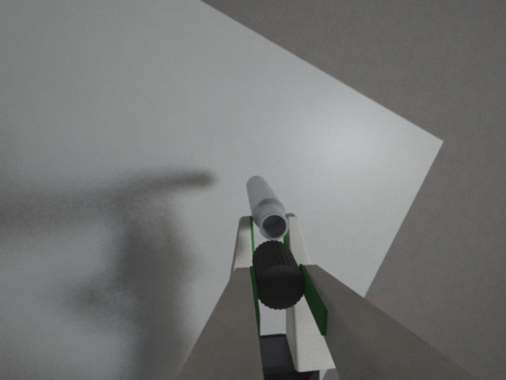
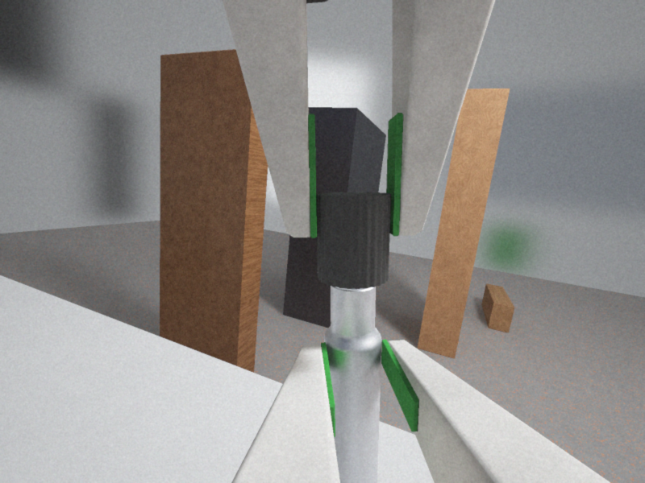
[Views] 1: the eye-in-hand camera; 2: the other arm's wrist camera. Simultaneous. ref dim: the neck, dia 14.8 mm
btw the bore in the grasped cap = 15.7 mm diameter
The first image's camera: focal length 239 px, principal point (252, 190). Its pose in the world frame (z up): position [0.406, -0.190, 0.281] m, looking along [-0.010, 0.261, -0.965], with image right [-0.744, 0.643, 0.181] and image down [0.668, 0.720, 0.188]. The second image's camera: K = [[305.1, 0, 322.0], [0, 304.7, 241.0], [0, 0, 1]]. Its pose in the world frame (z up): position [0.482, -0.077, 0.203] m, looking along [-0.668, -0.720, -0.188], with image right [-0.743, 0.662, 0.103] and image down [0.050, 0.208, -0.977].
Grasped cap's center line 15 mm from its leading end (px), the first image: (277, 276)

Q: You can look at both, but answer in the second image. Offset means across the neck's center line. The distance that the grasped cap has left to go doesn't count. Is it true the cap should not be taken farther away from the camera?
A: No
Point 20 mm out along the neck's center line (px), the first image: (281, 243)
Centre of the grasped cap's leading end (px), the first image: (272, 259)
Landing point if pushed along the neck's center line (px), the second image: (352, 299)
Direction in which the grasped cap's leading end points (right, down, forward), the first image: [-0.07, -0.21, 0.98]
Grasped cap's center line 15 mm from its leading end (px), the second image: (352, 223)
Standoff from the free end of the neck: 6.7 mm
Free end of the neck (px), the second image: (352, 282)
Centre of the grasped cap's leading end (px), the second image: (352, 276)
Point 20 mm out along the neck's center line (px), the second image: (353, 222)
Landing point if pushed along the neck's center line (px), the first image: (270, 252)
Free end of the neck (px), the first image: (274, 226)
